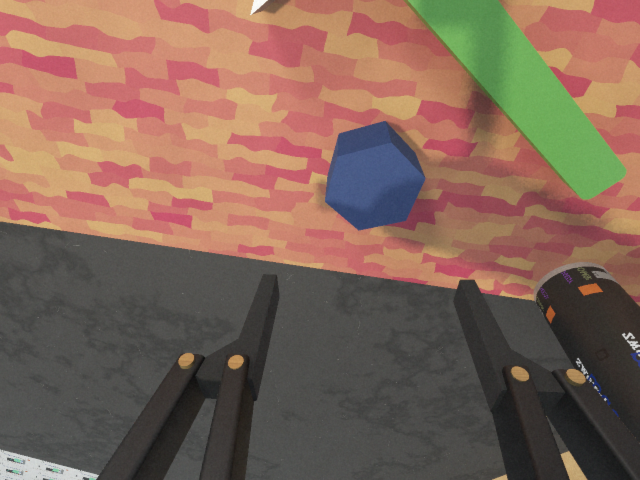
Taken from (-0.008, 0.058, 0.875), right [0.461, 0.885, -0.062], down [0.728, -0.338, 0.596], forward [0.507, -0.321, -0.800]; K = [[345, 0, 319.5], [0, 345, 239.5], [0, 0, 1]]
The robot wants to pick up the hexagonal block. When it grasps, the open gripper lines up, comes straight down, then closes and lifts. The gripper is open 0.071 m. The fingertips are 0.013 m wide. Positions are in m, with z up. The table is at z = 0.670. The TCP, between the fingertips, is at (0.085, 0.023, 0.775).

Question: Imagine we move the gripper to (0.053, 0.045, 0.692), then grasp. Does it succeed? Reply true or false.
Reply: false
